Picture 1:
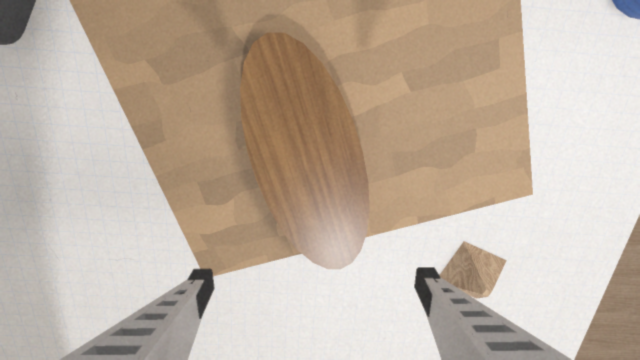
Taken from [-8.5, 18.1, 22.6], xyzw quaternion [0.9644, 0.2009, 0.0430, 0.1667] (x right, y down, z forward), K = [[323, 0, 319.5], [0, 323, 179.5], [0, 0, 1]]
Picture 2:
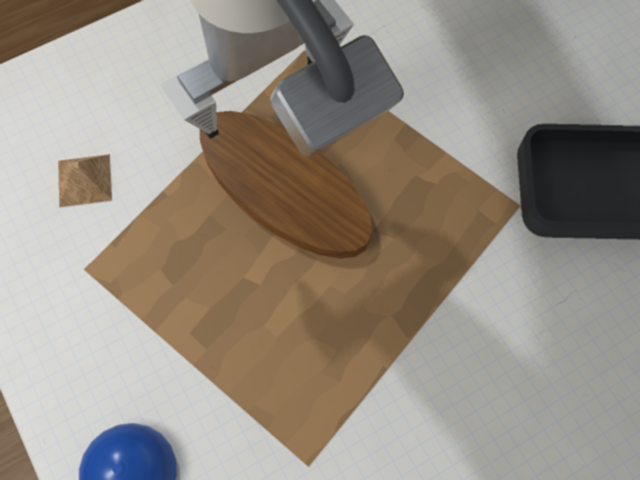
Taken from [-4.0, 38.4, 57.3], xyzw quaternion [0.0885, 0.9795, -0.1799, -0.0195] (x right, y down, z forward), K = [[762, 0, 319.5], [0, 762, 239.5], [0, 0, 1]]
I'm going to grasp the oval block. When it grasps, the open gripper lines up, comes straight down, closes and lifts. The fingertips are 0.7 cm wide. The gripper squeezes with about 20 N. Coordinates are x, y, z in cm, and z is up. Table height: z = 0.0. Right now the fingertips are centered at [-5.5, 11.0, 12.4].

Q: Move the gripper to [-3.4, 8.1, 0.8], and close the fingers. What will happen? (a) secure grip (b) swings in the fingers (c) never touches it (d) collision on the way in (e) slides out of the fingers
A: a

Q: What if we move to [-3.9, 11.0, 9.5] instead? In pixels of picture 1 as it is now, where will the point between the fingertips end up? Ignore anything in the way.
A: [345, 251]

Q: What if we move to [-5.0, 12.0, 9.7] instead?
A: [333, 227]
